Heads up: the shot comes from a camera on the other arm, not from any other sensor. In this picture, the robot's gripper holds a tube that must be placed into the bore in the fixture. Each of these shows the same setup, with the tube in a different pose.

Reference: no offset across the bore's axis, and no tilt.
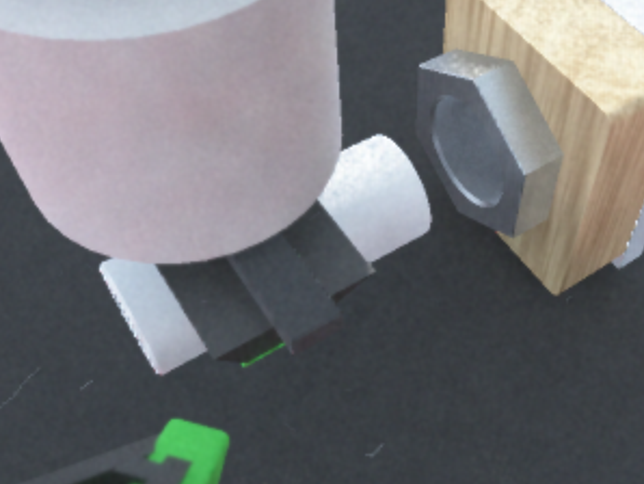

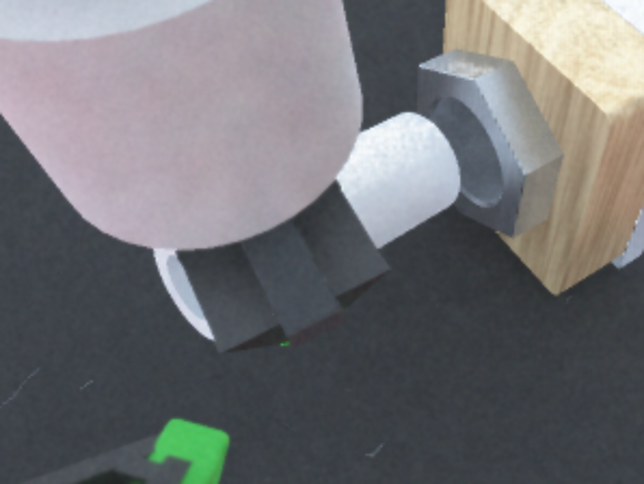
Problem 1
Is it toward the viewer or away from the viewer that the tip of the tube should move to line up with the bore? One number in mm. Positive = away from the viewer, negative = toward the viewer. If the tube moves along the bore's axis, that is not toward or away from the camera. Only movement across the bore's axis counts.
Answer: -8
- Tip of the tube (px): [422, 161]
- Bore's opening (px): [464, 152]
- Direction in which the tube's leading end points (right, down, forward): [0.68, -0.43, 0.59]

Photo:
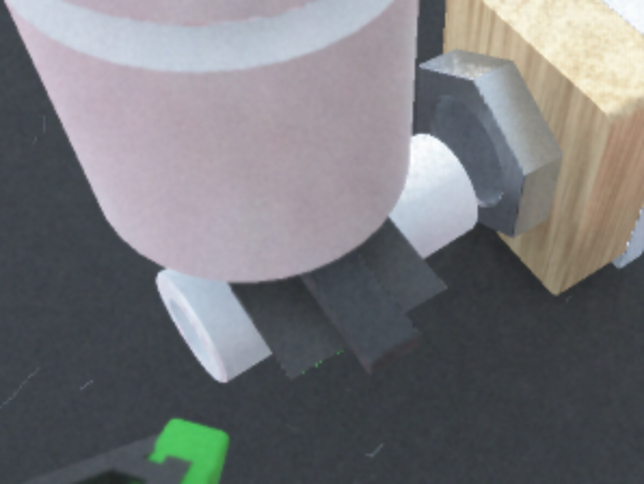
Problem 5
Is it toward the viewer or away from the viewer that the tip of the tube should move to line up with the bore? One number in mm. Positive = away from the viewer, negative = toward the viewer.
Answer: 4
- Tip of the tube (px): [441, 183]
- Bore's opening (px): [464, 152]
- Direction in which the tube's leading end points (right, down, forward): [0.75, -0.47, 0.46]

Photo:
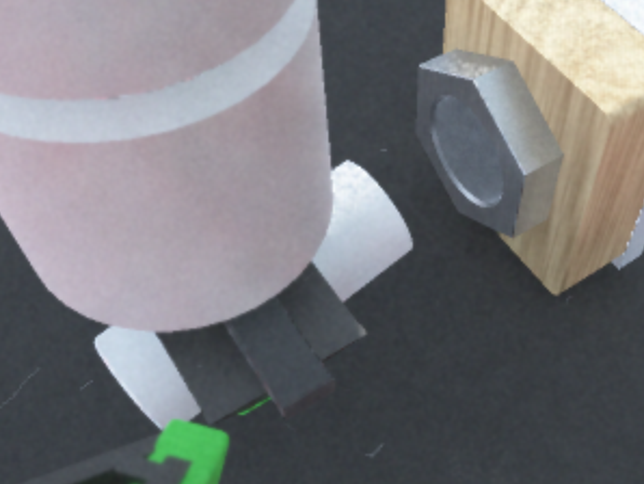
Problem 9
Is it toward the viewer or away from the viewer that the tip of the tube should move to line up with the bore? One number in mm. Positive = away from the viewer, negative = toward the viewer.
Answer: -2
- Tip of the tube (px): [377, 206]
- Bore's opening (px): [464, 152]
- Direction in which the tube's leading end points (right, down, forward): [0.75, -0.59, 0.31]

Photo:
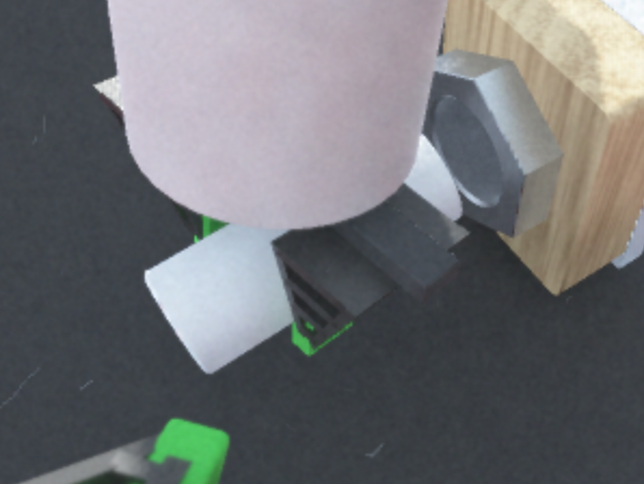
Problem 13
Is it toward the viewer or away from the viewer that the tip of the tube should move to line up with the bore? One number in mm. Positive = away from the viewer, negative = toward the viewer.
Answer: 4
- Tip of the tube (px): [430, 171]
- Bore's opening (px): [464, 152]
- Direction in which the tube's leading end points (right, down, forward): [0.81, -0.52, 0.28]

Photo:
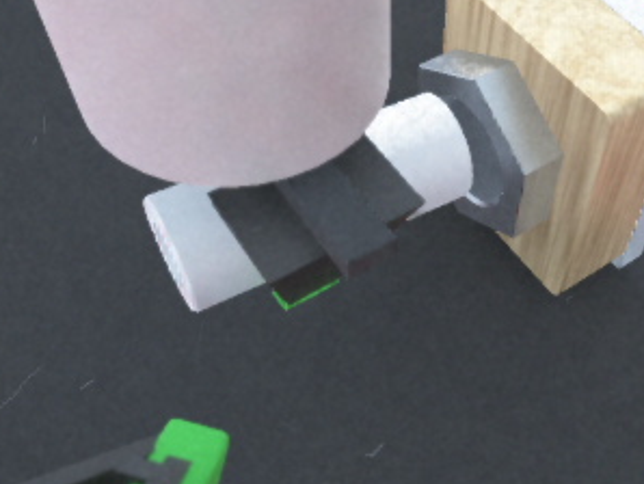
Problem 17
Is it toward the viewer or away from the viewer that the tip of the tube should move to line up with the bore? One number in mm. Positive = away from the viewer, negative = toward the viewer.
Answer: 6
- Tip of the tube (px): [442, 145]
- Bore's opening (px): [464, 152]
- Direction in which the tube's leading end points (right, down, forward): [0.83, -0.38, 0.40]

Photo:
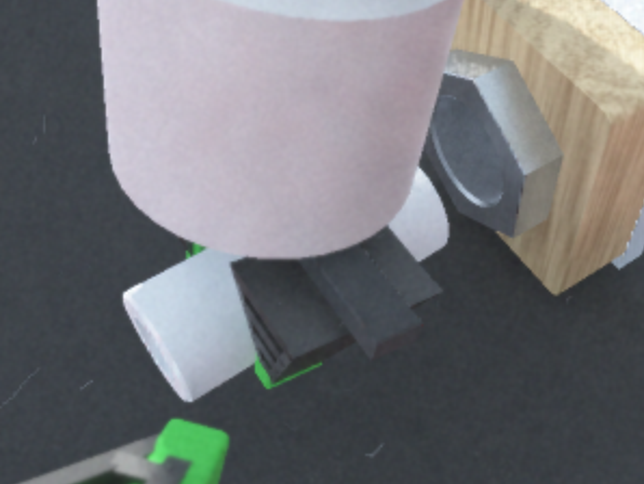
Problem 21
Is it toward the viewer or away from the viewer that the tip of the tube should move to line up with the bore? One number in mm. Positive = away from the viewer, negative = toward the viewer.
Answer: 0
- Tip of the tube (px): [413, 201]
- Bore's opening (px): [464, 152]
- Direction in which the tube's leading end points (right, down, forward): [0.75, -0.47, 0.46]

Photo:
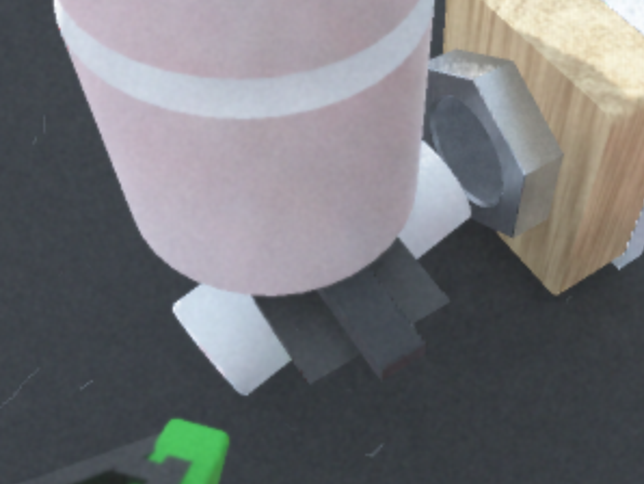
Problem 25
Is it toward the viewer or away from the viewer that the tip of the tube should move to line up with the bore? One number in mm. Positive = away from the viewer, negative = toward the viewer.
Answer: -1
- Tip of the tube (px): [435, 176]
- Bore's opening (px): [464, 152]
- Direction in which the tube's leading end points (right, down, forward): [0.75, -0.60, 0.27]
